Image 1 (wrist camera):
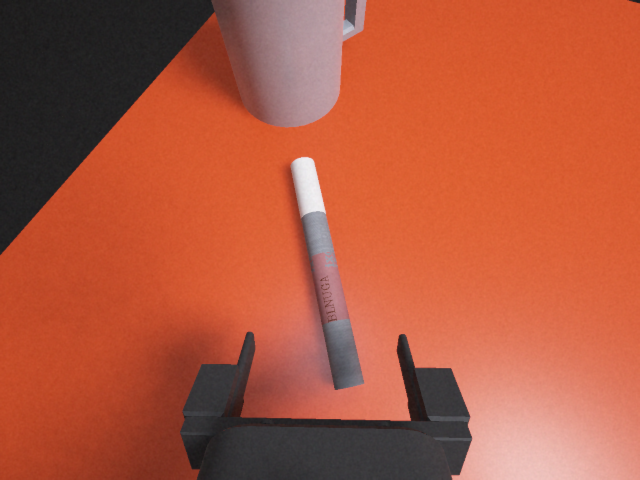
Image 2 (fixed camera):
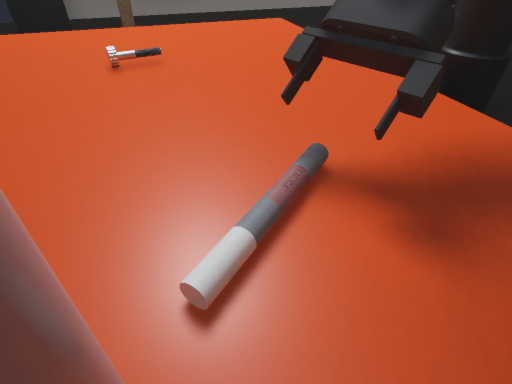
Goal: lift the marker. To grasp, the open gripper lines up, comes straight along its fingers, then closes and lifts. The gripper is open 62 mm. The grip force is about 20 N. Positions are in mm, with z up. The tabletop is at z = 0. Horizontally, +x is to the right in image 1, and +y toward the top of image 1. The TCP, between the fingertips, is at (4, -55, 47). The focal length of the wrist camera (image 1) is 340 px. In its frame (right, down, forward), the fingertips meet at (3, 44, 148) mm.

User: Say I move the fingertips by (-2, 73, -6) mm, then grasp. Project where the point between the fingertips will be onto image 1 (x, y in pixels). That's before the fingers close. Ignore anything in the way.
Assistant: (322, 199)

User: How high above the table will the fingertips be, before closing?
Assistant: 42 mm

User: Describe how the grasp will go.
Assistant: The fingers miss it, and close on air.

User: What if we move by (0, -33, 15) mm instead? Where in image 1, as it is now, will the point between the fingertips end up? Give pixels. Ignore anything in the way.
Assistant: (326, 433)

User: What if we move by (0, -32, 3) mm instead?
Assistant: (326, 423)

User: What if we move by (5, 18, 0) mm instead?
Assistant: (337, 301)

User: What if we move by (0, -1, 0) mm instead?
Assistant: (325, 342)
